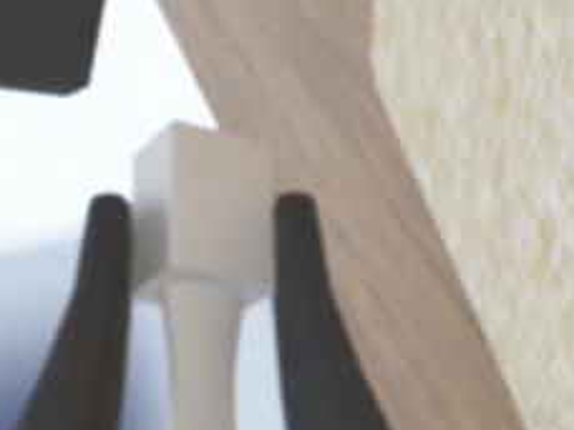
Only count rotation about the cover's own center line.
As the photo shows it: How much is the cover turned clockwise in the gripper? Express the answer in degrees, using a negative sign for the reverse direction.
28.8
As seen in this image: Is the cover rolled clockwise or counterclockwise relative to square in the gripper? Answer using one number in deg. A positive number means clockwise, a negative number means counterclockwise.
28.8
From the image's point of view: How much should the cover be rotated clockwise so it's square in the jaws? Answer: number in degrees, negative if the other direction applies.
-28.8
